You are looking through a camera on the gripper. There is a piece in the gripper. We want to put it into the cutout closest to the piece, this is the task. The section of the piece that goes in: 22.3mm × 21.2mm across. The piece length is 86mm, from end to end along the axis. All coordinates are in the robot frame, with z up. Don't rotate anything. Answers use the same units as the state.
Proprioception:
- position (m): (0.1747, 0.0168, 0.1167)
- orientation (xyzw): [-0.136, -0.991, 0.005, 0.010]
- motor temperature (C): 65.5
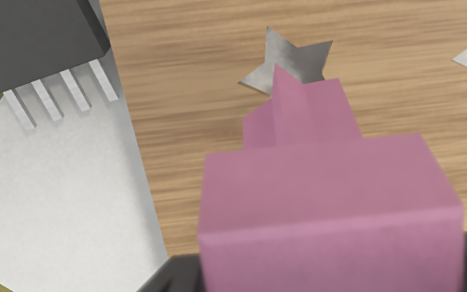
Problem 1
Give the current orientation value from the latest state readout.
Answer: [-0.136, -0.991, 0.005, 0.010]
